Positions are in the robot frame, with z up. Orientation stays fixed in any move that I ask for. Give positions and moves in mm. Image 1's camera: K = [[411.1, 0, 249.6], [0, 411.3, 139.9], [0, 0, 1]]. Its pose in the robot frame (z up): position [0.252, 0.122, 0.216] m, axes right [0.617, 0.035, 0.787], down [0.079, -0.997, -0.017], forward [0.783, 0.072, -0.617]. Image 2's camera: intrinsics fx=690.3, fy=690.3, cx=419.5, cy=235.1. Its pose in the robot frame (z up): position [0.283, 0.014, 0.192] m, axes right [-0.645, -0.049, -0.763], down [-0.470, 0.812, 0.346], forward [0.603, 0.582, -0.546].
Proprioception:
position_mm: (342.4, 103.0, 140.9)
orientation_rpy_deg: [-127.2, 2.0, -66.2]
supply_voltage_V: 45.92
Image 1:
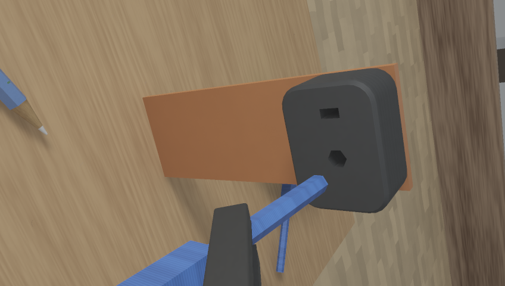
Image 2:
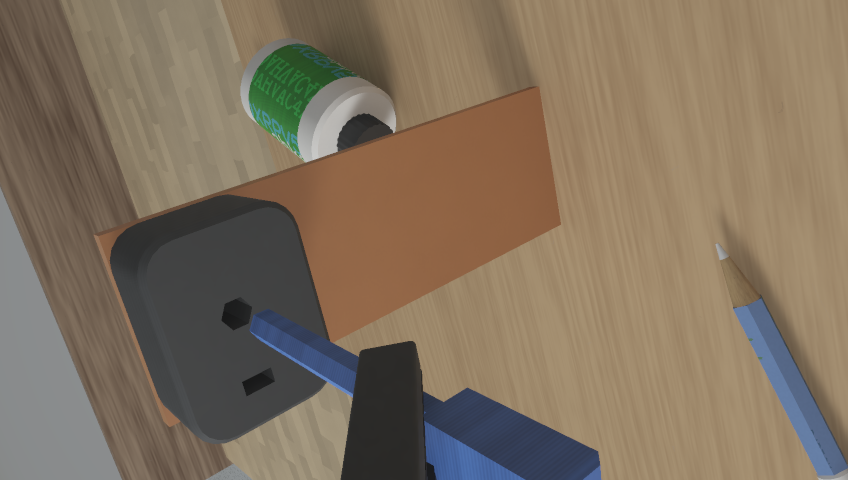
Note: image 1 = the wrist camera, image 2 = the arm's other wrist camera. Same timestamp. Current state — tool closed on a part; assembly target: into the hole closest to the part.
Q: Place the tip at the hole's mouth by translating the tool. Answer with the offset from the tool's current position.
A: (16.6, 9.6, -1.3)
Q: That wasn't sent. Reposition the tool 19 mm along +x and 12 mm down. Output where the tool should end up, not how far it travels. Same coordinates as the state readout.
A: (361.4, 103.0, 128.9)
